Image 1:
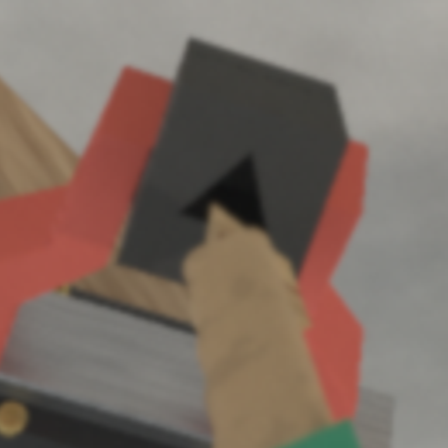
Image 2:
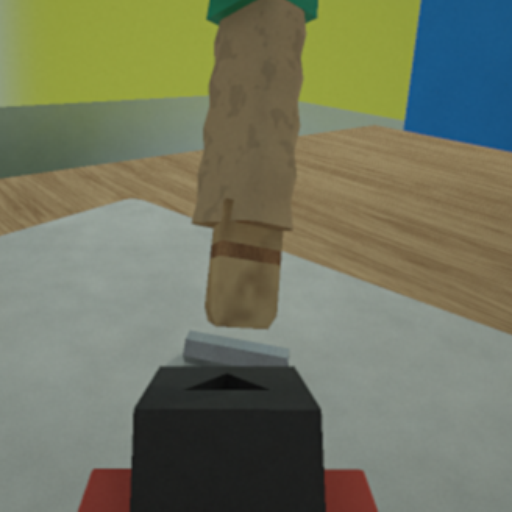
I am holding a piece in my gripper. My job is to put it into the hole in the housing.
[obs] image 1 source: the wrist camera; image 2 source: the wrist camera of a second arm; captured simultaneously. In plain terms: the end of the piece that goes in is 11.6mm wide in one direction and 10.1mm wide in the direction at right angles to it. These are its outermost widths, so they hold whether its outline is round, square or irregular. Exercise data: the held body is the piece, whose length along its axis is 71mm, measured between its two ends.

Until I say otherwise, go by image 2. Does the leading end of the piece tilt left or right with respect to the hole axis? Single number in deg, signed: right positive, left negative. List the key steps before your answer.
Leading end at [230, 325]
50 mm back along its center line: [260, 16]
If it were straight, that would be at [228, 6]
The difference has a component of 32.4 px right
At about 5.93 px/mm, that's 32.4 / 5.93 = 5.5 mm
Its back end leans asin(5.5 / 50) = 6° that way, so its leading end points left
Answer: -6
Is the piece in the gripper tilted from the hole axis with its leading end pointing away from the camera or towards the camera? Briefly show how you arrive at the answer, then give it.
If it were straight, the piece would be seen about 83° from end-on
It's seen about 86° from end-on
Its back end leans 86 - 83 = 3° away from the camera, so its leading end points towards the camera
Answer: Towards
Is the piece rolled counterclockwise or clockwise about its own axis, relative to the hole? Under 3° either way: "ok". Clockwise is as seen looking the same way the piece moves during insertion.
Counterclockwise
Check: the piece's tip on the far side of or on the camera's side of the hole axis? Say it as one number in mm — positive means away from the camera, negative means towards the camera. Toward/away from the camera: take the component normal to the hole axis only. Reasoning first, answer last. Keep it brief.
Image 2: leading end at [230, 325], hole at [227, 384]
Image 1: leading end at [230, 248], hole at [233, 202]
Let g be the gap along the axis, d the offset away from image 2's camera, and s the offset to the right in image 2
s ≈ 0.5 mm
In image 2 it looks 7.4 mm out along the axis: 0.98 g + 0.22 d = 7.4
In image 1 it looks 5.2 mm out along the axis: 0.39 g - 0.87 d + 0.29 s = 5.2
Solving: g = 8.0 mm, d = -2.2 mm
Answer: -2.2
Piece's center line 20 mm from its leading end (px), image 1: [252, 334]
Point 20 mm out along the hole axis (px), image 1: [231, 279]
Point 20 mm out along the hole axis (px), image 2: [226, 241]
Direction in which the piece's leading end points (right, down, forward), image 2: [-0.11, 0.95, -0.29]
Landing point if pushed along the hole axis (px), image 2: [230, 387]
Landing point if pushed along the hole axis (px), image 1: [231, 219]
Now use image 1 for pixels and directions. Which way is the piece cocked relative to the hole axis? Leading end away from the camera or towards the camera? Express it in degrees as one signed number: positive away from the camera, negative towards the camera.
1
